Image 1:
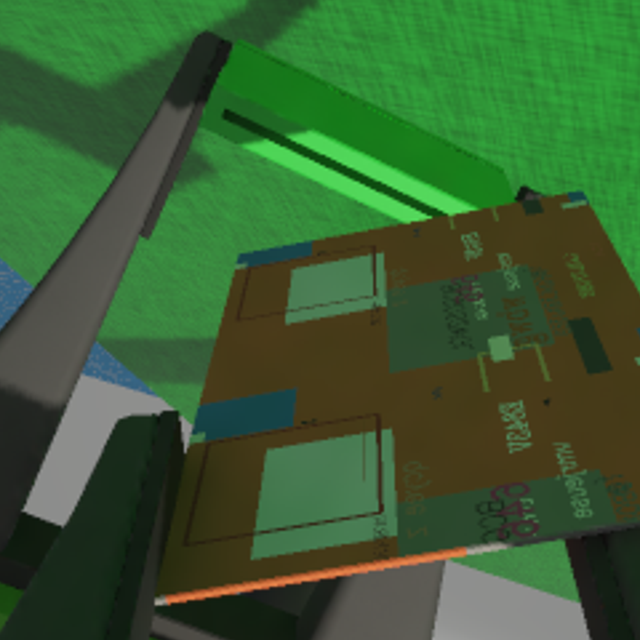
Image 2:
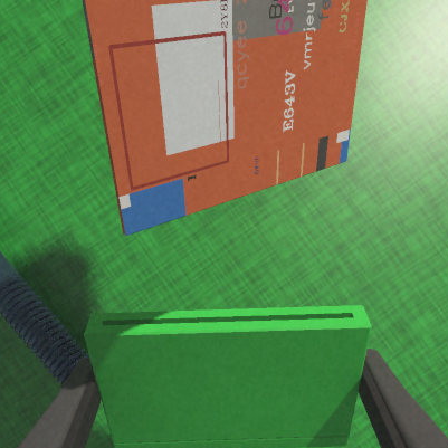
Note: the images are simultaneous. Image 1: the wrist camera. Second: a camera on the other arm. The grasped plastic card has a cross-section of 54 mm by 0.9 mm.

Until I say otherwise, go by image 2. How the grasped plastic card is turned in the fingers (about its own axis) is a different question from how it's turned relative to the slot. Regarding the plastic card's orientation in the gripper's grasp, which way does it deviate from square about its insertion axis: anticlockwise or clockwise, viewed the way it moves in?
Anticlockwise

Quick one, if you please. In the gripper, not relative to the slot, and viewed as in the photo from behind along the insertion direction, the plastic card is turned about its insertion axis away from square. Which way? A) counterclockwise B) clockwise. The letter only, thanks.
A

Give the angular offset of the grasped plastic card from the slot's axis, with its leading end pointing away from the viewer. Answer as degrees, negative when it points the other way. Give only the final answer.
0

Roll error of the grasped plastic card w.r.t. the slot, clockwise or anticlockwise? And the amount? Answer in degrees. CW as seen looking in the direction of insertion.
Anticlockwise, 37°

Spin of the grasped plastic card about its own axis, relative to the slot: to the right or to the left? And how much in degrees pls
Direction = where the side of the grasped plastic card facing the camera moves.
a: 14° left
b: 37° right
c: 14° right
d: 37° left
b

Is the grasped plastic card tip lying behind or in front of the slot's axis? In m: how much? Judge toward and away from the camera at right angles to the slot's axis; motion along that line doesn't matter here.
Behind, 0.0042 m

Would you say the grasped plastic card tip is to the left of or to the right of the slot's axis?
Right

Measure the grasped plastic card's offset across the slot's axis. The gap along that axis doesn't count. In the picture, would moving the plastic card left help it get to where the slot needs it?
Yes

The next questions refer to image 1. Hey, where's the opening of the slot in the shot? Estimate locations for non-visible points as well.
(367, 181)

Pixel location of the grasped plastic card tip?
(408, 224)

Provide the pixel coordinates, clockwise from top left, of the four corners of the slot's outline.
(227, 109), (503, 240), (498, 248), (223, 119)

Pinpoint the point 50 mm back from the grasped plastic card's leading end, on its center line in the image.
(425, 370)

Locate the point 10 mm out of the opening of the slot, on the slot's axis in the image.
(367, 199)

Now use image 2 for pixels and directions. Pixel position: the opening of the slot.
(227, 319)

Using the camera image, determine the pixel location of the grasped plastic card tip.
(250, 193)

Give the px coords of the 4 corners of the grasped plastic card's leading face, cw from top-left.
(130, 232), (339, 162), (342, 163), (133, 234)

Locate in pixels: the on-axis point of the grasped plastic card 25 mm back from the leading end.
(251, 40)

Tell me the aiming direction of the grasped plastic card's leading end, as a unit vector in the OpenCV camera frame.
[0.02, 0.78, 0.62]

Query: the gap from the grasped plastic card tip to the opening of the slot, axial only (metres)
0.0266 m

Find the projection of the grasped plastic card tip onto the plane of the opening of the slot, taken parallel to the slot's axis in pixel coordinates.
(249, 307)

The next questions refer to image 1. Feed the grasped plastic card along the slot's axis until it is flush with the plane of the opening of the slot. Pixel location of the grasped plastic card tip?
(403, 173)
